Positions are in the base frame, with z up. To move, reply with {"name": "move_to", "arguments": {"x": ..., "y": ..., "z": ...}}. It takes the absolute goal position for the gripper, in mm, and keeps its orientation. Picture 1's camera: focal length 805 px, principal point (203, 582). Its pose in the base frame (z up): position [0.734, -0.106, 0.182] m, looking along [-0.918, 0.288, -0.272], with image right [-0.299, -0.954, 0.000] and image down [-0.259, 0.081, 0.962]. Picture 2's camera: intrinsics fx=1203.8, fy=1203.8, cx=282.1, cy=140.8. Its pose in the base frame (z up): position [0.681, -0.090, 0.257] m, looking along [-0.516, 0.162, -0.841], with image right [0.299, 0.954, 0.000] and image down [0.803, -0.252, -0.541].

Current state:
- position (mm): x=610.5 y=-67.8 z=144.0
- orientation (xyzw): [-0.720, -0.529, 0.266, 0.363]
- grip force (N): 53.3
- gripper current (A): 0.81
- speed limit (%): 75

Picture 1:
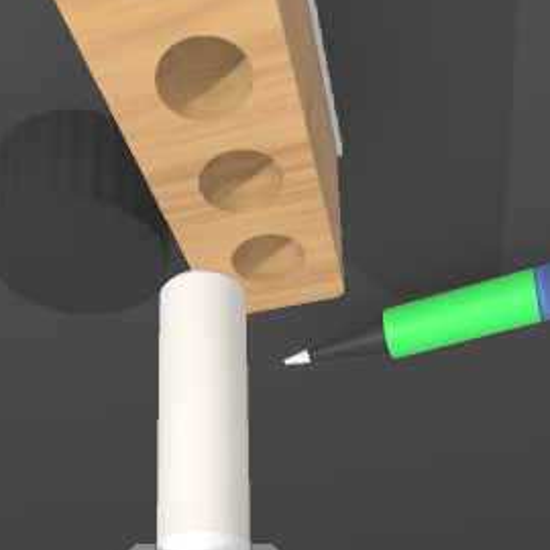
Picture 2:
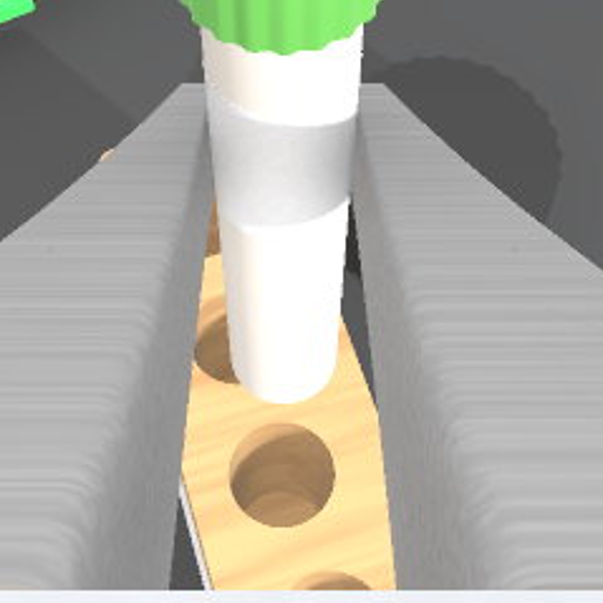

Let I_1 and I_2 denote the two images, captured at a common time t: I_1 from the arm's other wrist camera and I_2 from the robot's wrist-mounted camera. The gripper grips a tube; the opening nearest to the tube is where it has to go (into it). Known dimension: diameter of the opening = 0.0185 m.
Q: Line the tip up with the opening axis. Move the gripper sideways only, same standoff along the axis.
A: {"name": "move_to", "arguments": {"x": 613.8, "y": -69.1, "z": 144.0}}
